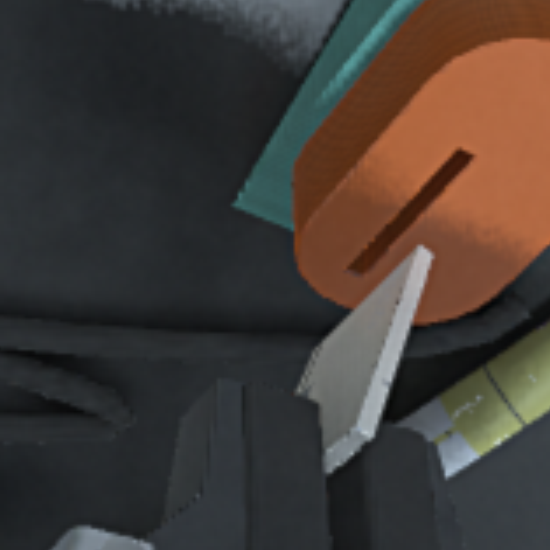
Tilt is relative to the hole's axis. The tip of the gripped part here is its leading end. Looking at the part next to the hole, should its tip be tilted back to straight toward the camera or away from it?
Its tip should be tilted back toward the camera.
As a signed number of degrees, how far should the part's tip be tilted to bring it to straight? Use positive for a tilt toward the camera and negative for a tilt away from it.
+13°
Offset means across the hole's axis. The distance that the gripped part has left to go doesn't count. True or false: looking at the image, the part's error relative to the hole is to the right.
False
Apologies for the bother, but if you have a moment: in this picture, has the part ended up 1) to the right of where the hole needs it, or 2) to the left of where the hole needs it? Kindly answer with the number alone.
2
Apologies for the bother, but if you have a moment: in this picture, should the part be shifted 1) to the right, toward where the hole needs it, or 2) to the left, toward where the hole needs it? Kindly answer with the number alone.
1
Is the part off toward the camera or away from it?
away
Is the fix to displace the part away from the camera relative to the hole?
No
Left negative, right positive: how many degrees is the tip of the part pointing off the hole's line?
17°
